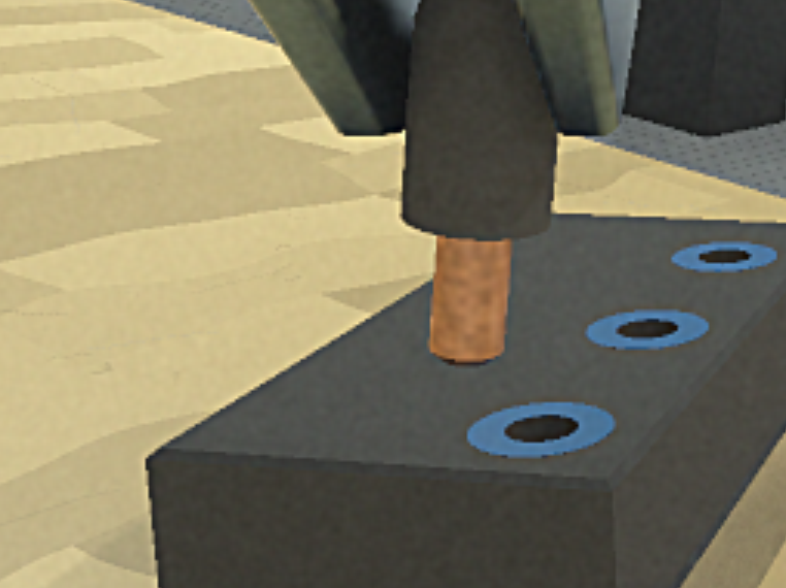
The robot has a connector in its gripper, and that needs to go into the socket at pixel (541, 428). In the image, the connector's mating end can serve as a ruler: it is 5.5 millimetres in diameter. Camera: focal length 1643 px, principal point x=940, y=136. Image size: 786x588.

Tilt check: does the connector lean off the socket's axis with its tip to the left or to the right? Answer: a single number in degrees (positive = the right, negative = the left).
-7

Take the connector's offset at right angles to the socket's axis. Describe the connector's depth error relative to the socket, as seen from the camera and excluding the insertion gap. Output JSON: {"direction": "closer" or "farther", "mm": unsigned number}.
{"direction": "closer", "mm": 8.1}

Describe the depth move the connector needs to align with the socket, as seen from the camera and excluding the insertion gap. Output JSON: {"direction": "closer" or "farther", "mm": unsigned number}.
{"direction": "farther", "mm": 8.1}

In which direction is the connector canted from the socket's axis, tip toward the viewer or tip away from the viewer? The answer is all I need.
Away

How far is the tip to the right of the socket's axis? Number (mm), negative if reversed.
-5.5

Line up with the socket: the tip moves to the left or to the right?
Right

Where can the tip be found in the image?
x=465, y=357

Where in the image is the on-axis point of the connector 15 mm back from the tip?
x=480, y=167

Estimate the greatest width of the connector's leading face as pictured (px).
52

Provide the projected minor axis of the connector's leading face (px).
18

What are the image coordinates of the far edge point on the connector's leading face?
x=465, y=348

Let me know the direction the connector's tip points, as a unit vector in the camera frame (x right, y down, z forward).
[-0.13, 0.97, 0.21]

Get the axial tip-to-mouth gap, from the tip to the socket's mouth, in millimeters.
9.5

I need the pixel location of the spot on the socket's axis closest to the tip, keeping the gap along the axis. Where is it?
x=535, y=319

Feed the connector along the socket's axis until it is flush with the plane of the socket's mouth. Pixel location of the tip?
x=472, y=474

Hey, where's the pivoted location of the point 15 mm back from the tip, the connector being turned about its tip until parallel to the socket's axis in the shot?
x=453, y=164
